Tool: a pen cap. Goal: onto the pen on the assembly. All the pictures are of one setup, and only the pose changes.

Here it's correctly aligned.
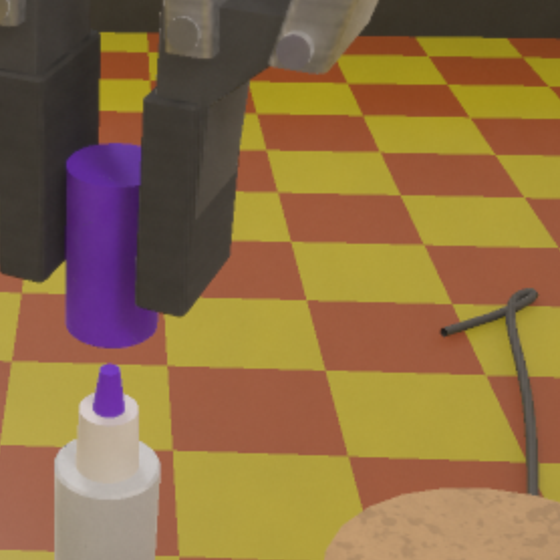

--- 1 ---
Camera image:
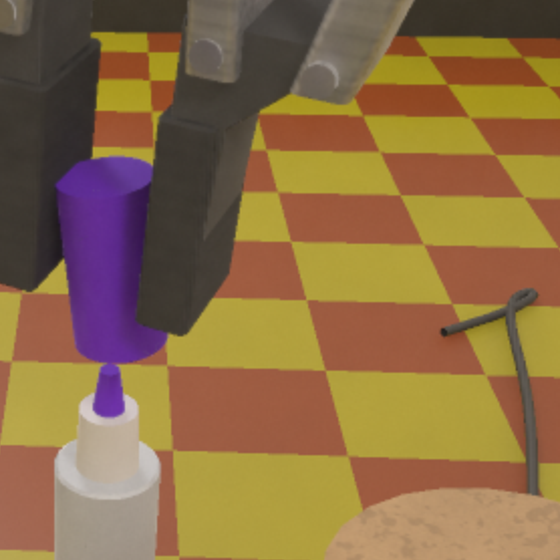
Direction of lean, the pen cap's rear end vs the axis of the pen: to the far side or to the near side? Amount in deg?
2 degrees to the far side

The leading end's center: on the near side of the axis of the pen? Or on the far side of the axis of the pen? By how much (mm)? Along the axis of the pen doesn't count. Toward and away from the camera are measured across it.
4.2 mm to the near side

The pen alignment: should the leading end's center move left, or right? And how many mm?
1.8 mm left
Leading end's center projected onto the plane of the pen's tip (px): x=119, y=384

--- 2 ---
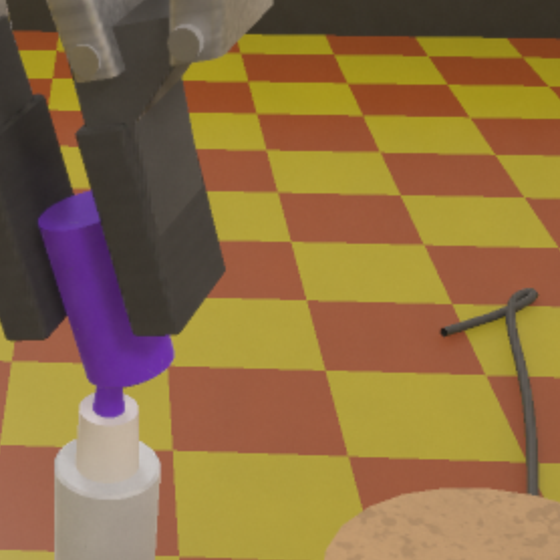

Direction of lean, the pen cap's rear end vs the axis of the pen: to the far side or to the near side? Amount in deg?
6 degrees to the far side

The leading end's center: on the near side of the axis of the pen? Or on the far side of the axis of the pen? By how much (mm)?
2.1 mm to the near side

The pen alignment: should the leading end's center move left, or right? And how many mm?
3.5 mm left
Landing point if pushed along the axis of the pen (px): x=130, y=377

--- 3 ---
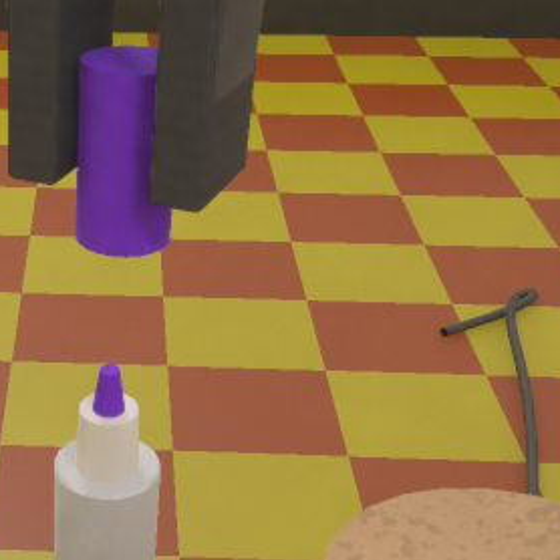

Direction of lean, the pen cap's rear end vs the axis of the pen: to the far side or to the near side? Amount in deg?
5 degrees to the far side

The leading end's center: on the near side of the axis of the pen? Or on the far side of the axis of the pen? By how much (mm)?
2.8 mm to the far side

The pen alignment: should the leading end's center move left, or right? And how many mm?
1.4 mm left
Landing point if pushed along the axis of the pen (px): x=118, y=360

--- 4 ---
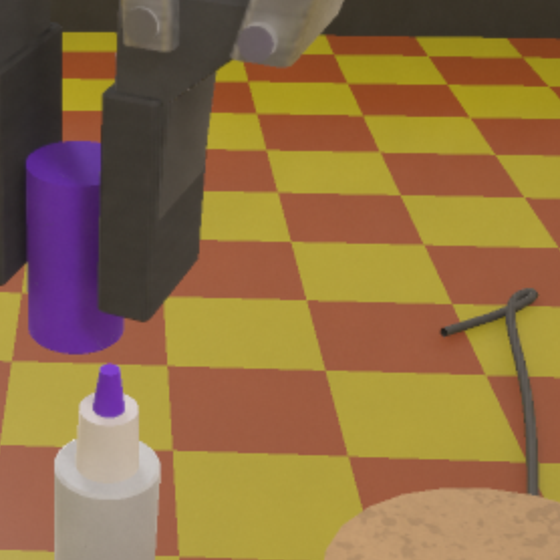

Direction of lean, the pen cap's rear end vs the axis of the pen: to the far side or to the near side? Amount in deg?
0 degrees

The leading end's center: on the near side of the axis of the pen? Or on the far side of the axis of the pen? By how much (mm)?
7.9 mm to the near side

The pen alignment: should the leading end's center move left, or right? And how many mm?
5.8 mm right
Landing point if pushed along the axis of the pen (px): x=75, y=395

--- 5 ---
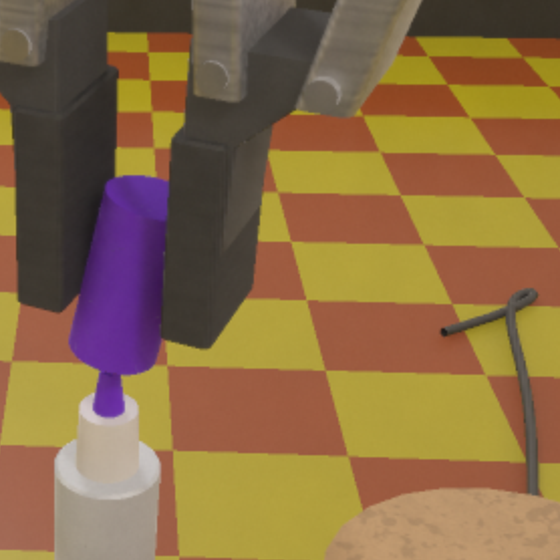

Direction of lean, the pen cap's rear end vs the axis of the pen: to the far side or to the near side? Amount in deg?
2 degrees to the far side

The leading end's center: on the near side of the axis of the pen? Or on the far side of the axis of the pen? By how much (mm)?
0.6 mm to the far side

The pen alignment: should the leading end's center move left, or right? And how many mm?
0.3 mm left
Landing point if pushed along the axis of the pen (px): x=111, y=367

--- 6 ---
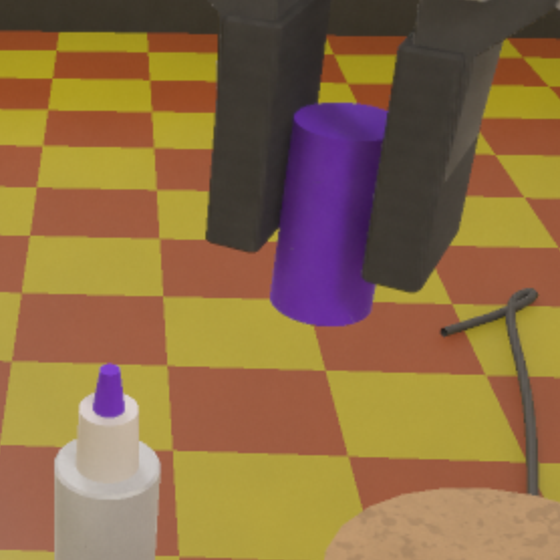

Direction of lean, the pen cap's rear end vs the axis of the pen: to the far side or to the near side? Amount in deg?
4 degrees to the far side

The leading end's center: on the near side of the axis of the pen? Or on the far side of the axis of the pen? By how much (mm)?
8.5 mm to the near side

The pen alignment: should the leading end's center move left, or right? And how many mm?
32.7 mm left
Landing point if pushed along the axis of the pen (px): x=304, y=413

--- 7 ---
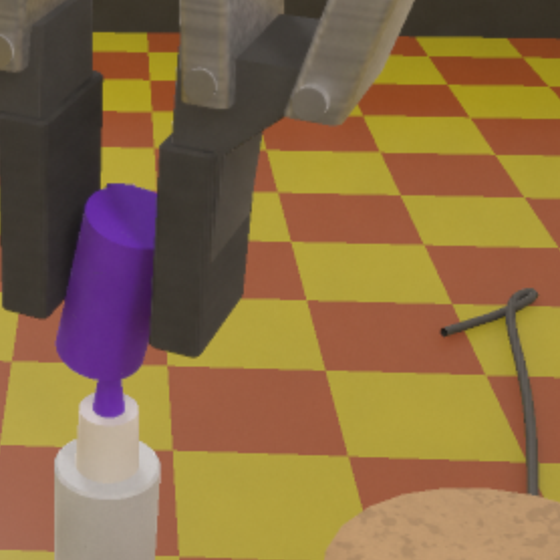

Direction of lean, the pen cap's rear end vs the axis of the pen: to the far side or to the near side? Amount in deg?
10 degrees to the near side

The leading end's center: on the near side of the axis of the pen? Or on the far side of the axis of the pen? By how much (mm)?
1.1 mm to the far side

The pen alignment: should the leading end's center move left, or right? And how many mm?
1.9 mm right
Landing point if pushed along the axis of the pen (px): x=99, y=365
